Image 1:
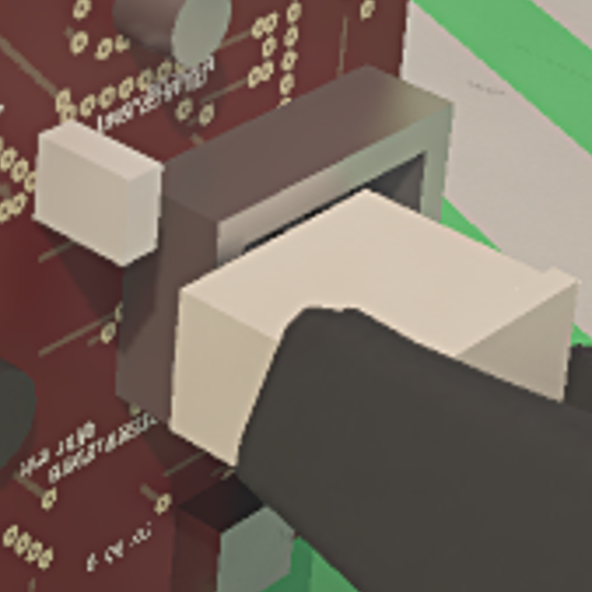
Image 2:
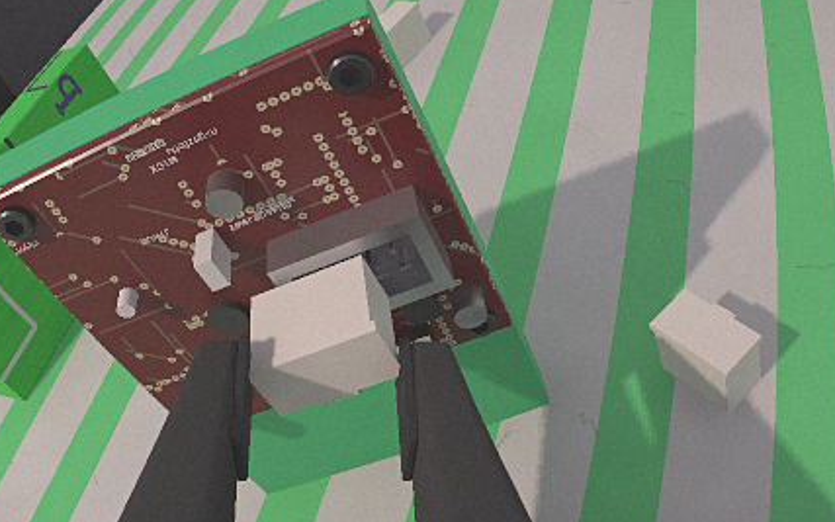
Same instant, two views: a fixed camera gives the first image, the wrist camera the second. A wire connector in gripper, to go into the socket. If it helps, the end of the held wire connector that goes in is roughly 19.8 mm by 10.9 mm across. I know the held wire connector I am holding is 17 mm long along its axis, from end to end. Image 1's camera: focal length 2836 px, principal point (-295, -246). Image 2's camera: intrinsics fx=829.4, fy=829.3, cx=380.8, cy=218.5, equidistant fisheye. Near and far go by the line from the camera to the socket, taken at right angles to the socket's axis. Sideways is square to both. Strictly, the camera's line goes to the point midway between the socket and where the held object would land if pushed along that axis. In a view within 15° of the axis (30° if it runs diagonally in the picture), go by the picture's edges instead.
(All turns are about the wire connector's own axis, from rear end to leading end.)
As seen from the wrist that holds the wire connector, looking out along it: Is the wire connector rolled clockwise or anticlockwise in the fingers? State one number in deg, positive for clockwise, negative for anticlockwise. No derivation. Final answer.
-26.1
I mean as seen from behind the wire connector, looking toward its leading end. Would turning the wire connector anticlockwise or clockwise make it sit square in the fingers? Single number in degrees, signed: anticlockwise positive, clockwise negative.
-26.1
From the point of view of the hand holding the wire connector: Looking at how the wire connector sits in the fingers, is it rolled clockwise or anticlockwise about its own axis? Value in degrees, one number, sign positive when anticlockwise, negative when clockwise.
26.1
